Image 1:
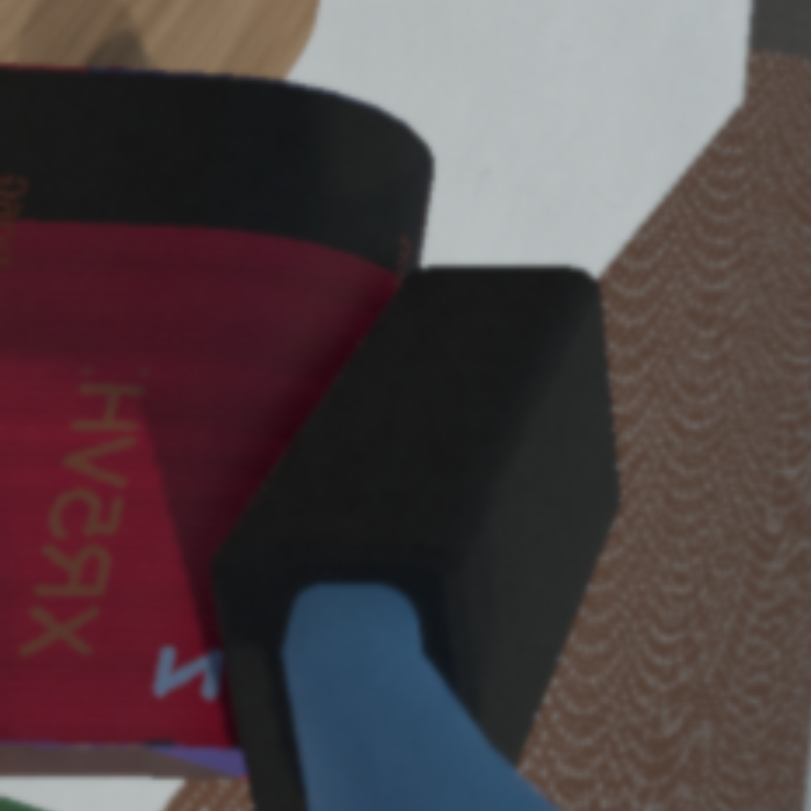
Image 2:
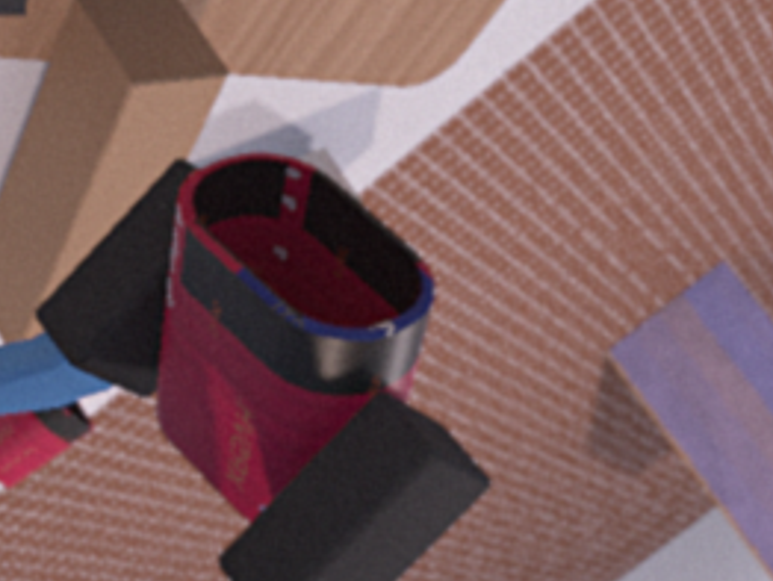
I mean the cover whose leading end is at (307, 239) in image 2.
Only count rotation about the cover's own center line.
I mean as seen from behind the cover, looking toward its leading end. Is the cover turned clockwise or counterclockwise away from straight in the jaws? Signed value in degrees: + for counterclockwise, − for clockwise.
-7
